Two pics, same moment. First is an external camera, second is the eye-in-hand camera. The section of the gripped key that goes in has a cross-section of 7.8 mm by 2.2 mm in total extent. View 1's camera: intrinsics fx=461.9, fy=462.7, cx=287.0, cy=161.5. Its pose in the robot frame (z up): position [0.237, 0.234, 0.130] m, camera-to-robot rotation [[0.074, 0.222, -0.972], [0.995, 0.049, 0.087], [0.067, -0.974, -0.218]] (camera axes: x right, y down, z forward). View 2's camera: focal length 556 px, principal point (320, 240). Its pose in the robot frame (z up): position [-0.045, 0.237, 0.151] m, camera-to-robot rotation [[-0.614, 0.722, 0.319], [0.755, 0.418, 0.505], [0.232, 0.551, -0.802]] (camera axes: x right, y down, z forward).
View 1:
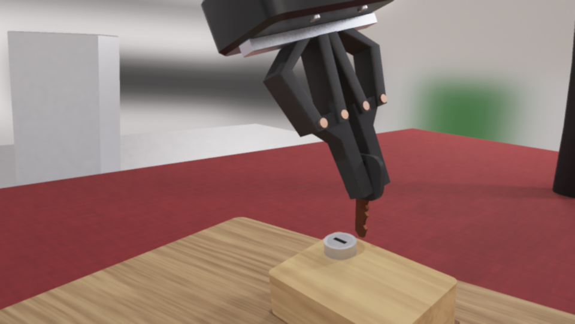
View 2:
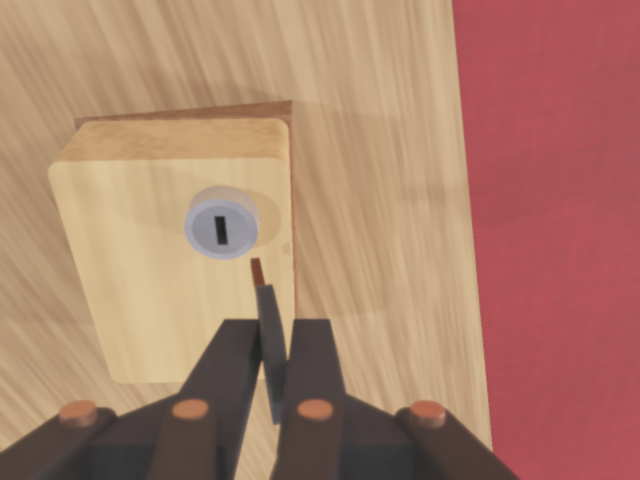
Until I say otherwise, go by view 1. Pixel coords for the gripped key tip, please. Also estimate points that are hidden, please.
(362, 236)
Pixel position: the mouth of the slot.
(340, 240)
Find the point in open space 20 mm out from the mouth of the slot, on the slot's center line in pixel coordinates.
(338, 206)
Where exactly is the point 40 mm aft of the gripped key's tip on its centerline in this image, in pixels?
(364, 162)
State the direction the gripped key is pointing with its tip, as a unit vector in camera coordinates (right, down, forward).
[0.00, 0.98, 0.18]
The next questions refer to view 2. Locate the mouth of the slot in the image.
(221, 230)
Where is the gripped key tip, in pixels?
(254, 264)
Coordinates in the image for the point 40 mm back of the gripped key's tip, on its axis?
(278, 380)
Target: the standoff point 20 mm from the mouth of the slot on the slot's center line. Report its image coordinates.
(211, 283)
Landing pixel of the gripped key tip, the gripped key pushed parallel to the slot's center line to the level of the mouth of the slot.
(255, 259)
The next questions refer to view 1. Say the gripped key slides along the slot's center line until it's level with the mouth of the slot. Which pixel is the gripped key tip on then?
(362, 240)
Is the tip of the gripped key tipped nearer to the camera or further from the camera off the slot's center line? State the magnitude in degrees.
Nearer, 10°
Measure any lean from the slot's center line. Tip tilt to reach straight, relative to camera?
10° away from the camera.
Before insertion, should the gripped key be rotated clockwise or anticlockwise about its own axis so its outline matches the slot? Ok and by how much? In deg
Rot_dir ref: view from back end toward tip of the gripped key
0°
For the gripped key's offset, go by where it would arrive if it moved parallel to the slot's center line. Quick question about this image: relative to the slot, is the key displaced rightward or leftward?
It's displaced rightward.
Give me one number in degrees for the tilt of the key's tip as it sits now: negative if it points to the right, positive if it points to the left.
+3°
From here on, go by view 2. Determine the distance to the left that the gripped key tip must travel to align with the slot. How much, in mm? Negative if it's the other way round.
9.1
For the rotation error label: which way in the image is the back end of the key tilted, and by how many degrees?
Right, 8°
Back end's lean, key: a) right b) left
a
